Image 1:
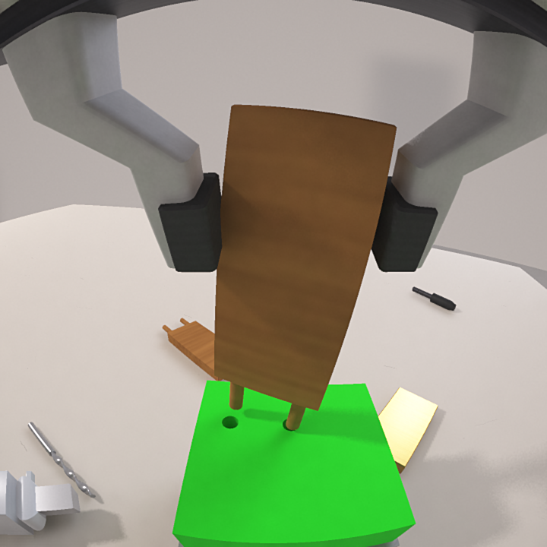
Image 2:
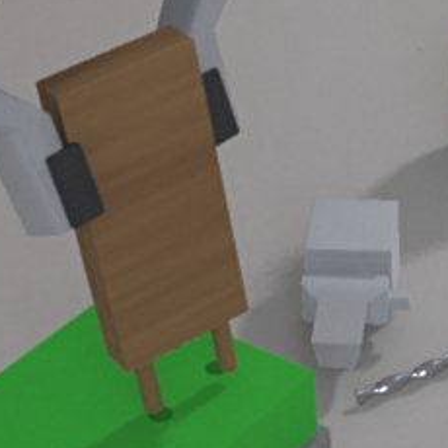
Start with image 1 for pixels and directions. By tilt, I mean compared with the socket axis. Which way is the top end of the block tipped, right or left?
It's tipped right.
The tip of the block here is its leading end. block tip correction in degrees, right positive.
4
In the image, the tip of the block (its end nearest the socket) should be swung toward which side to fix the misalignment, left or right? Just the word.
right
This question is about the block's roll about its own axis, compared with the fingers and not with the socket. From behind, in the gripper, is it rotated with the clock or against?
with
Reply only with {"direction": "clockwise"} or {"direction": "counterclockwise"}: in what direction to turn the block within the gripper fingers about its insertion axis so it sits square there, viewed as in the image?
{"direction": "counterclockwise"}
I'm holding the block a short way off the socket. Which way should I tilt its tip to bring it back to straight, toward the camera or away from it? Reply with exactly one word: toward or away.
toward
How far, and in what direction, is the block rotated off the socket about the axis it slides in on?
19 degrees clockwise
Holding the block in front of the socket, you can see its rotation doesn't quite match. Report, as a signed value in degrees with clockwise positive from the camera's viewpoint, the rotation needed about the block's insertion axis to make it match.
-19 degrees
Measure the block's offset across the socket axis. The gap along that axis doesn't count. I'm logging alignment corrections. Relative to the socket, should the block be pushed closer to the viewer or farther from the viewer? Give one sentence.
It should be pushed closer to the viewer.
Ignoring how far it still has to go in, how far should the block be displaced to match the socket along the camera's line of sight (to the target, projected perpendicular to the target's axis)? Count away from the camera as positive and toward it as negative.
-2 mm
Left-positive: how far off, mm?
-1 mm
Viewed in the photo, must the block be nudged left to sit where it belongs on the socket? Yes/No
Yes
